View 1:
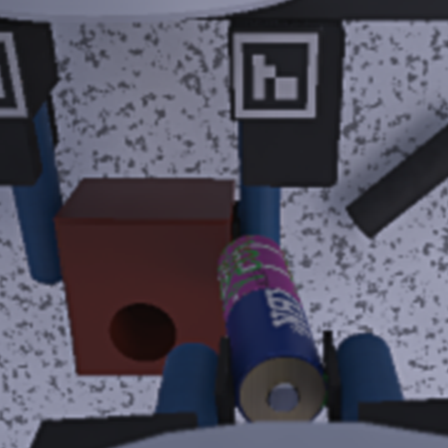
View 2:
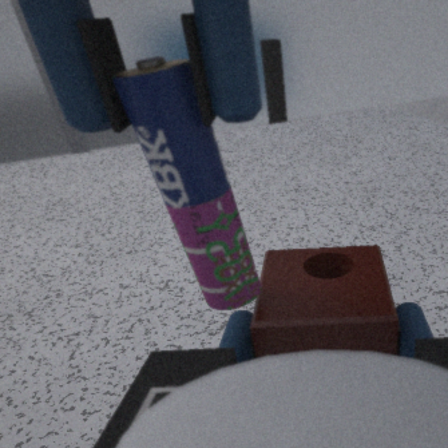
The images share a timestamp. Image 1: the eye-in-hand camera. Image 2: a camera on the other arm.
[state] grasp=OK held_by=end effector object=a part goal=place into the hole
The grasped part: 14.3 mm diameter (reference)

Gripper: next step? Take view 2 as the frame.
Swing the part's rear end 6 deg to the right, pivoting on its tip. Shift the part 26.3 mm to the right and 13.8 mm further from the camera. Then push it straight in.

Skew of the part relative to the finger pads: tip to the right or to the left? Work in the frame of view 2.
Right

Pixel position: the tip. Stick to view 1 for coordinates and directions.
[252, 267]

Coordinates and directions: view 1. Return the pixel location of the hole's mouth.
[143, 333]

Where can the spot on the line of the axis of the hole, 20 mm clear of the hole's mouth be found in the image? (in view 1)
[129, 380]

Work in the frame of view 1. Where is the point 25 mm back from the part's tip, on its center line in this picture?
[265, 320]

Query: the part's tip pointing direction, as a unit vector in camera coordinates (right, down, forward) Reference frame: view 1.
[-0.11, -0.47, 0.87]

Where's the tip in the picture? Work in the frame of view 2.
[234, 294]

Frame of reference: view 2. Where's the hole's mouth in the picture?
[328, 265]

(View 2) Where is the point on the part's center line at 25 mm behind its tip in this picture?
[200, 200]

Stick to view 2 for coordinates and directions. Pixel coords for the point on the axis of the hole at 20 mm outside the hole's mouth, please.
[325, 198]

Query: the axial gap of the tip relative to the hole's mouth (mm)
2.9 mm

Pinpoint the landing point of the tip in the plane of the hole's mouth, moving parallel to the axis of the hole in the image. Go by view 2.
[236, 303]

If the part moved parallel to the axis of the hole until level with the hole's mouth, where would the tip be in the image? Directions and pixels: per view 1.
[252, 261]
